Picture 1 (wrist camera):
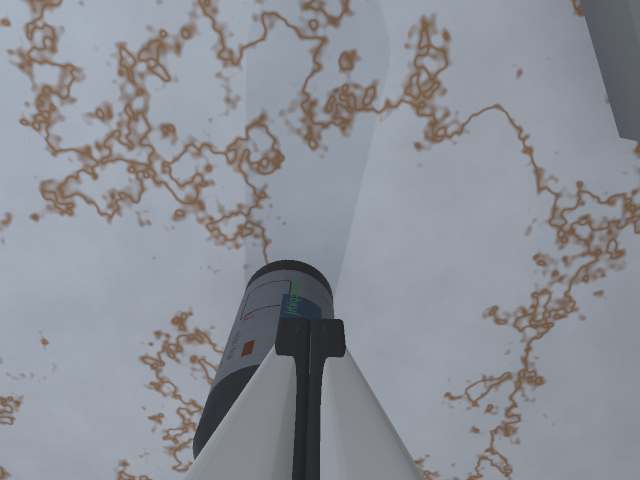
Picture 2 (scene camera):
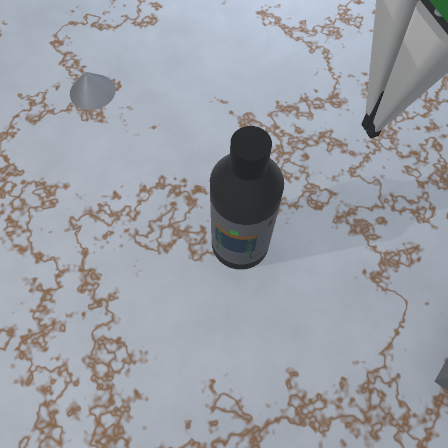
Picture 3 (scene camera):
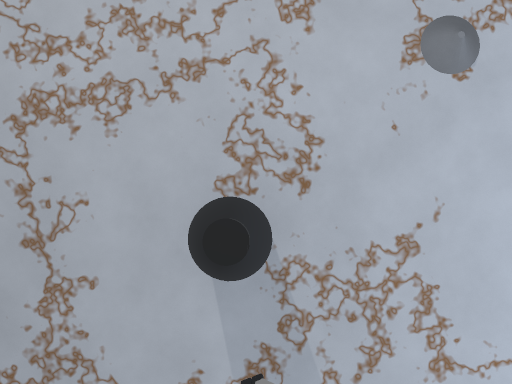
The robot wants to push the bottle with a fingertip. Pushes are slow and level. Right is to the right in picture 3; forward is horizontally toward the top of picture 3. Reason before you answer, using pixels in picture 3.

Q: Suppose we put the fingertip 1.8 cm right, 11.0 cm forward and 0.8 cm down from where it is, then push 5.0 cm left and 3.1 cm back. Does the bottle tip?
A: Center of mass: [233, 236]
Path: [282, 199] to [201, 249]
The push is 15.7 cm up, and the edge of the base is 2.9 cm past the center of mass.
Tipping takes table friction over about 0.2, and most tables have more.
Answer: Yes
